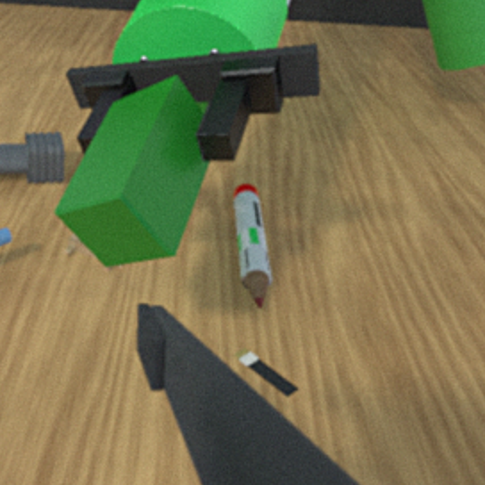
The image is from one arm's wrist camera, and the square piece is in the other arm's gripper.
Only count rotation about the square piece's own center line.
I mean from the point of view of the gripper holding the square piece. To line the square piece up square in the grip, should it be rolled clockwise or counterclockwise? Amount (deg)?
Counterclockwise, 20 degrees
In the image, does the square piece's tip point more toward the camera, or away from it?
Toward
